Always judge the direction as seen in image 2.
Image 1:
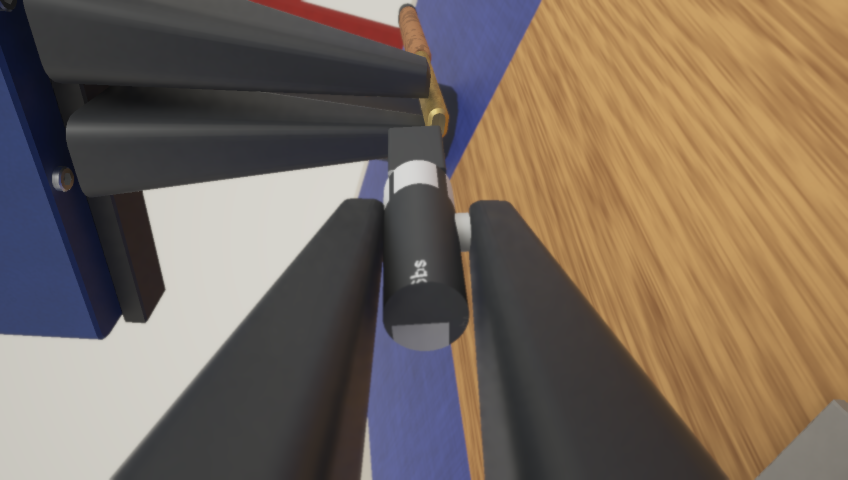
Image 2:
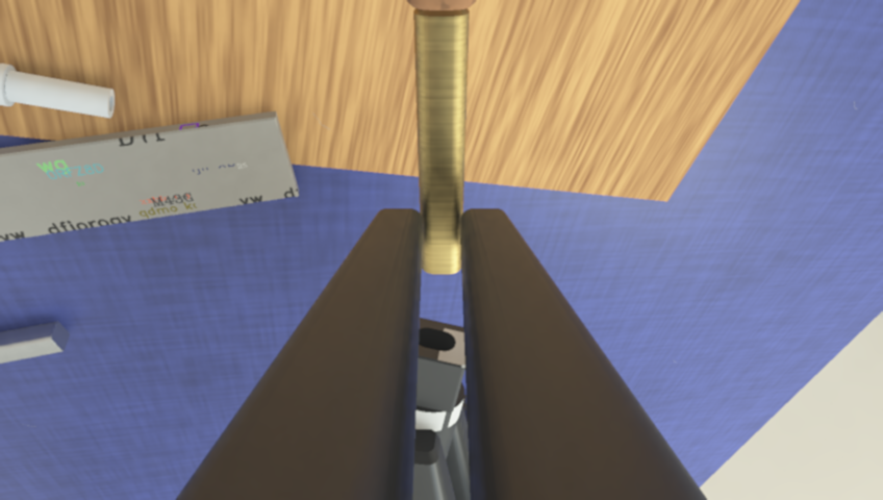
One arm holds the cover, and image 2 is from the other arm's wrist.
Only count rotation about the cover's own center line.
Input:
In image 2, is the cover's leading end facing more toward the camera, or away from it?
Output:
Toward
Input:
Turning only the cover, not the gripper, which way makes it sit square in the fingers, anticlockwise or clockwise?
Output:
Anticlockwise
